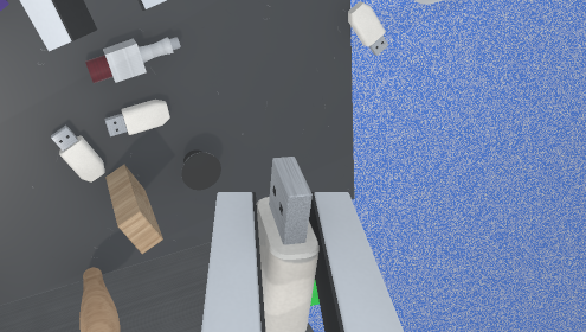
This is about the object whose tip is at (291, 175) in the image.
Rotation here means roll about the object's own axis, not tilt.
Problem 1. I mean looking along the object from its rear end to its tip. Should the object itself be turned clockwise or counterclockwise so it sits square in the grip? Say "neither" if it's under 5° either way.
Counterclockwise
